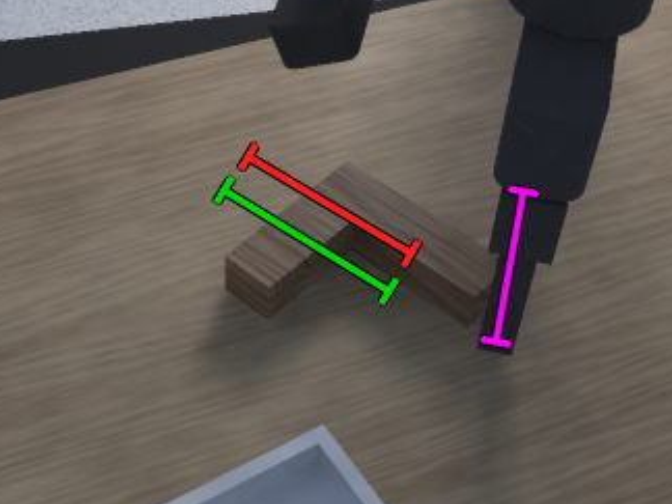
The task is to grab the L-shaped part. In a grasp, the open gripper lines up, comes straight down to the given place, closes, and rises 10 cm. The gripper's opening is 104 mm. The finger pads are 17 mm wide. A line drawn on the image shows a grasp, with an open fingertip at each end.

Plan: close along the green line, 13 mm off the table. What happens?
It's held firmly, and lifts cleanly.
